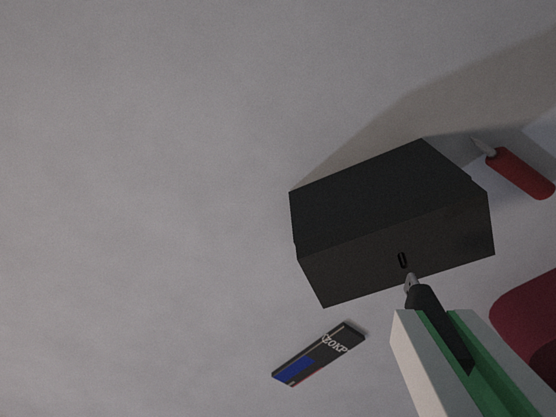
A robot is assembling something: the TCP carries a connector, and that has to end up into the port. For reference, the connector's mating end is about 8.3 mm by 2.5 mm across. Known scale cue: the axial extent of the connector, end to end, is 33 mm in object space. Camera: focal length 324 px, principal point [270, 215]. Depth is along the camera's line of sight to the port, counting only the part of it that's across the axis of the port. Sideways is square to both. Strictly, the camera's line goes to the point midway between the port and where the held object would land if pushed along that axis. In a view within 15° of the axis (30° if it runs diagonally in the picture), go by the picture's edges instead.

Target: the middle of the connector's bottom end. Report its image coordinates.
[408, 281]
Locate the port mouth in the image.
[402, 260]
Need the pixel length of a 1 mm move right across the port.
2.7
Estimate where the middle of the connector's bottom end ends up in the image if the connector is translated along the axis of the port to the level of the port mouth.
[391, 248]
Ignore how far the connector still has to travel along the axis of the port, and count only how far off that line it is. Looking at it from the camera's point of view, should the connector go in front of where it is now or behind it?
behind
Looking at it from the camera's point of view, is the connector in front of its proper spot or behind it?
front
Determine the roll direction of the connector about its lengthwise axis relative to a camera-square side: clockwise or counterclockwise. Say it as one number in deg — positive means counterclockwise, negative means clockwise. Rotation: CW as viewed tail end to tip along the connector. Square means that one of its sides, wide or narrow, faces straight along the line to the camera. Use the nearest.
-32
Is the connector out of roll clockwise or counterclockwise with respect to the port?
Clockwise
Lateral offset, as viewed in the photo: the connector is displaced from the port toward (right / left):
Left
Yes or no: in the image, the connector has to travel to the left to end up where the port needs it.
No
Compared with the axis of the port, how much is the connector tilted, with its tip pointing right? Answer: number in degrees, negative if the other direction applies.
0
